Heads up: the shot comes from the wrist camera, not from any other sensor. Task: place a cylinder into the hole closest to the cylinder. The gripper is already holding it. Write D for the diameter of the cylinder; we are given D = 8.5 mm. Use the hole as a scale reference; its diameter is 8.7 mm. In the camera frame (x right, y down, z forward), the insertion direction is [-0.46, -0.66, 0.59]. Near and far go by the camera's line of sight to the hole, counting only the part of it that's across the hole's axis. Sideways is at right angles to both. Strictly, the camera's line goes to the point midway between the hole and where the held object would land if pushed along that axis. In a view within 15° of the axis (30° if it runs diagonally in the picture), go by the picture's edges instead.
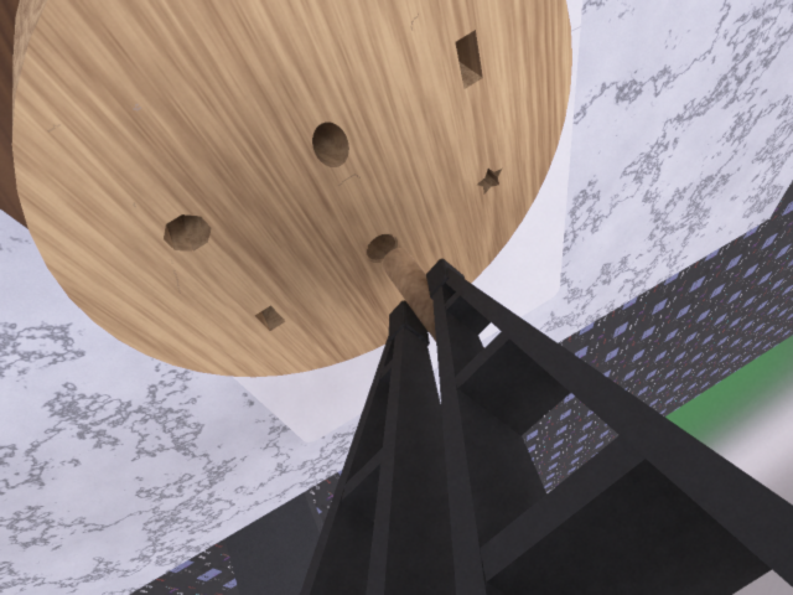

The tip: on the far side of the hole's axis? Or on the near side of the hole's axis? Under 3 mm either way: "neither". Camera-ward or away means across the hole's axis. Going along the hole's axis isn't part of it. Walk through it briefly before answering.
Tip at x=395, y=260, hole at x=381, y=248
Gap along the axis ≈ 1.8 mm
Pushed straight in, it lands at x=392, y=256
Its miss has a component of 12.4 px to the far side
Scale that way ≈ 2.41 px/mm
Offset = 12.4 / 2.41 = 5.1 mm
Answer: far side

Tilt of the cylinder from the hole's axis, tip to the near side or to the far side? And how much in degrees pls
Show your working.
Tip at x=395, y=260
20 mm back along its center line: x=431, y=307
If it were straight, that would be at x=431, y=307
The difference has a component of 0.0 px to the far side
At about 2.16 px/mm, that's 0.0 / 2.16 = 0.0 mm
Its tail end leans asin(0.0 / 20) = 0° that way
Answer: 0°
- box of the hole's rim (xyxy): [367, 235, 396, 261]
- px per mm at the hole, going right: 3.7
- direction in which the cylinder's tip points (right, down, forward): [-0.46, -0.66, 0.59]
